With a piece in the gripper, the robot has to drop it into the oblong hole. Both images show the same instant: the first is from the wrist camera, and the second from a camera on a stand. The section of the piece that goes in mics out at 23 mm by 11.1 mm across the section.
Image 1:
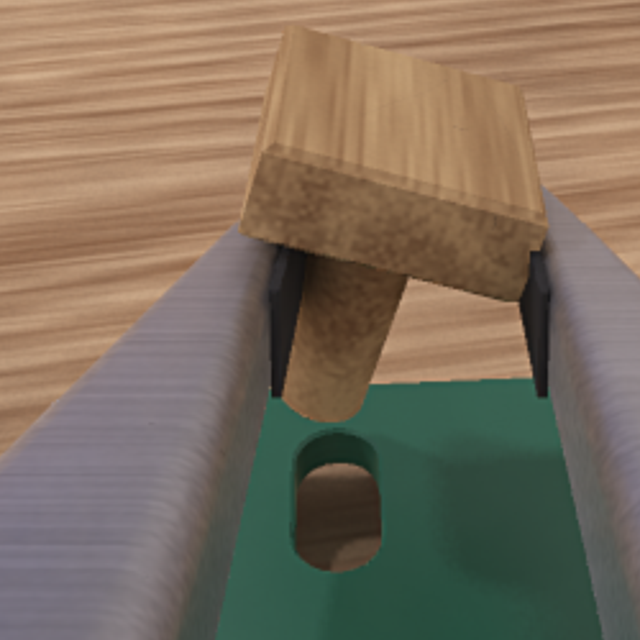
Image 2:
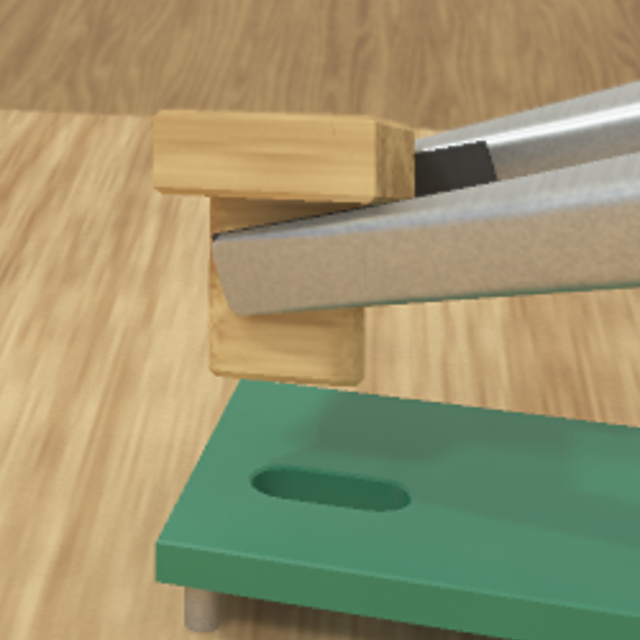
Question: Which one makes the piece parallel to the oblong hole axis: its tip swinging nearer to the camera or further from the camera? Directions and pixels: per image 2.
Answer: Further
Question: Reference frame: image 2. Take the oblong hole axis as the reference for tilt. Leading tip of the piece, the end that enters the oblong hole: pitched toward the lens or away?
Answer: Toward the lens
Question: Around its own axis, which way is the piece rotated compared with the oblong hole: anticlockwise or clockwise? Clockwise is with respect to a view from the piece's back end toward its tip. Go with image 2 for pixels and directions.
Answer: Clockwise
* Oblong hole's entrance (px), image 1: (337, 495)
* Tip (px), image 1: (320, 365)
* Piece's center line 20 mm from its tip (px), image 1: (363, 240)
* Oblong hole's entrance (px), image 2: (330, 487)
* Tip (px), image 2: (285, 380)
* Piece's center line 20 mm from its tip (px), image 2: (286, 243)
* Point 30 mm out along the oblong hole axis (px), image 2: (331, 294)
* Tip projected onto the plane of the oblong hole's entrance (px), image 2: (284, 486)
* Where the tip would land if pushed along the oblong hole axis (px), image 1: (324, 459)
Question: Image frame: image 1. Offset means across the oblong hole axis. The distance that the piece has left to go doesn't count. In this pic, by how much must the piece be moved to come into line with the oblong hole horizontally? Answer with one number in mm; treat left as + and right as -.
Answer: -1.6 mm
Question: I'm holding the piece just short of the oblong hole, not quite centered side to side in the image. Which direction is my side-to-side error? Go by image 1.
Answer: Leftward.
